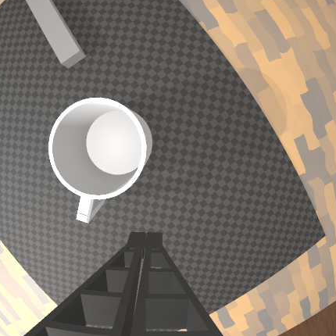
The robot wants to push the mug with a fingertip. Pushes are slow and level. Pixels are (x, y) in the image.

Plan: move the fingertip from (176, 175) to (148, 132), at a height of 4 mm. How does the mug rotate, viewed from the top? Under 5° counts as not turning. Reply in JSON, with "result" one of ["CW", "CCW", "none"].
{"result": "CCW"}
